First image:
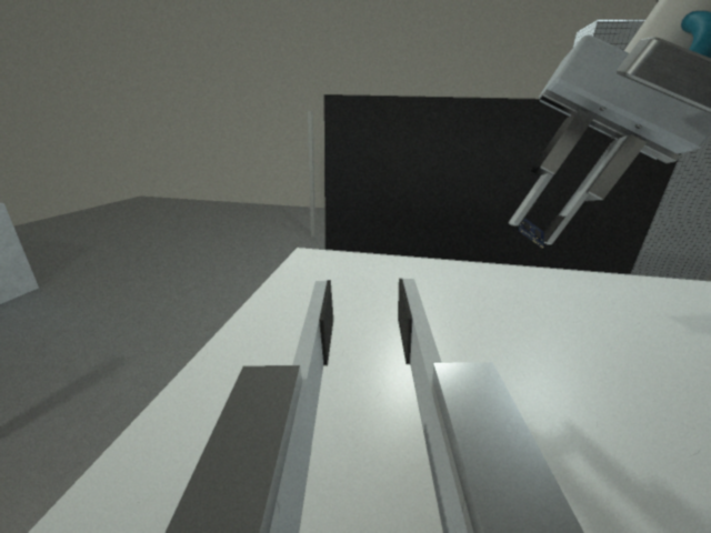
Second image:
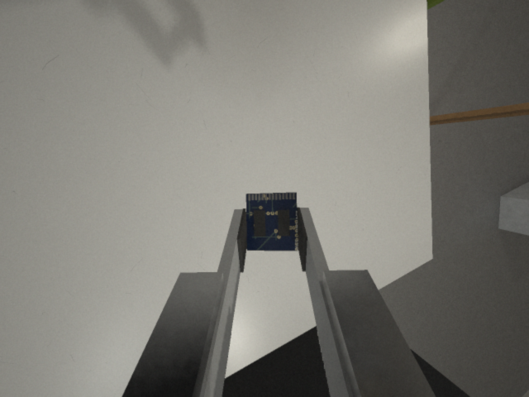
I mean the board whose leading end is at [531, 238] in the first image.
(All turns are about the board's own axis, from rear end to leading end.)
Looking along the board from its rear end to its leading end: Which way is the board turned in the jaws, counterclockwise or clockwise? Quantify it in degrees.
counterclockwise, 7°

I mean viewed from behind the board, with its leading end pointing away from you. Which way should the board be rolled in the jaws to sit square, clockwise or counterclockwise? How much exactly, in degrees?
clockwise, 7°
